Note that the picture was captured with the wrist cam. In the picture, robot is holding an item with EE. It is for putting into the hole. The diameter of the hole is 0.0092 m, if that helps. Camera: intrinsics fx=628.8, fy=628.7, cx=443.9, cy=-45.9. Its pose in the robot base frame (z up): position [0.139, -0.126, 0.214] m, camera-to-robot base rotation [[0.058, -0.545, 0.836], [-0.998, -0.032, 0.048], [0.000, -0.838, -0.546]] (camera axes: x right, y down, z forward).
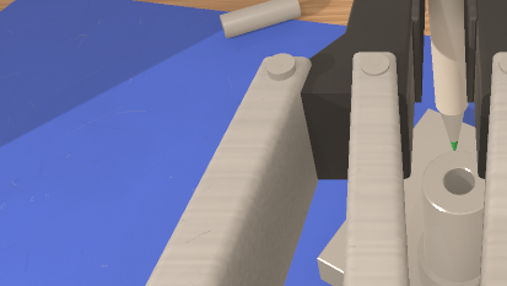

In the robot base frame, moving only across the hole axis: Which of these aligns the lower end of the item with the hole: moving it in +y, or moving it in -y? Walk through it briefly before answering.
Move right ≈ 1.5 mm, along [0.03, -1.00, 0.00]
Move away from the camera ≈ -0.4 mm, along [1.00, 0.03, 0.00]
y: 1.5 × -1.0 + -0.4 × 0.03 = -1.5 mm
So: -y
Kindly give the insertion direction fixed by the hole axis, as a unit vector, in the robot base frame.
[0.00, 0.00, -1.00]
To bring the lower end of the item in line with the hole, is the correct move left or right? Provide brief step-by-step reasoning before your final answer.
Lower end at (454,149), hole at (459,180)
Gap along the axis ≈ 13.0 mm
Pushed straight in, it lands at (454,179)
Its miss has a component of 5.1 px left
Scale that way ≈ 3.42 px/mm
Offset = 5.1 / 3.42 = 1.5 mm
So: right
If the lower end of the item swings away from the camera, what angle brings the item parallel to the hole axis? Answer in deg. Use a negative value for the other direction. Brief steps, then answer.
If it were straight, the item would be seen about 40° from end-on
It's seen about 40° from end-on
Its back end leans 40 - 40 = 0°
So: 0
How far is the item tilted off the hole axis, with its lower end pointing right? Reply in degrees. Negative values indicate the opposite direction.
3
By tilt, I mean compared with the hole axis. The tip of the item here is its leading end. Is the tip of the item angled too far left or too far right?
Too far right
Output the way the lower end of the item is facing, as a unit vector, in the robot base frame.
[0.00, -0.05, -1.00]
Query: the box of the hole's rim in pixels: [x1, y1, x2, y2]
[443, 167, 474, 194]
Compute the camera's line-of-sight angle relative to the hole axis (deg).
37 degrees
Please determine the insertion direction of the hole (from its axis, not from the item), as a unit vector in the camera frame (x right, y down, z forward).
[0.00, 0.84, 0.55]
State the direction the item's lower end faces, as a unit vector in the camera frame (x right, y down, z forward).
[0.05, 0.84, 0.54]
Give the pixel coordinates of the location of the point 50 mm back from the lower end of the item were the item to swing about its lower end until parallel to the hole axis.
(456,9)
